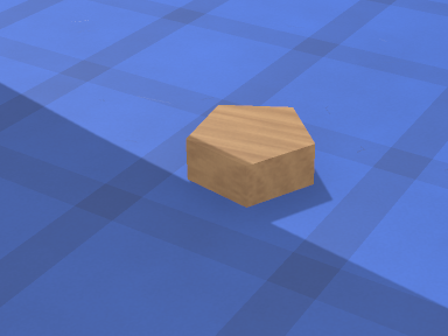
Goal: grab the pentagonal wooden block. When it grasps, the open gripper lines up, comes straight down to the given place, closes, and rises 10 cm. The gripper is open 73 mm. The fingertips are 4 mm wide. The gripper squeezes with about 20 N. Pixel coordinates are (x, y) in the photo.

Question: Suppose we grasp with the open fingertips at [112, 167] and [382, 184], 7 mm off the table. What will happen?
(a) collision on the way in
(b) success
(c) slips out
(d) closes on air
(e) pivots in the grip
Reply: c
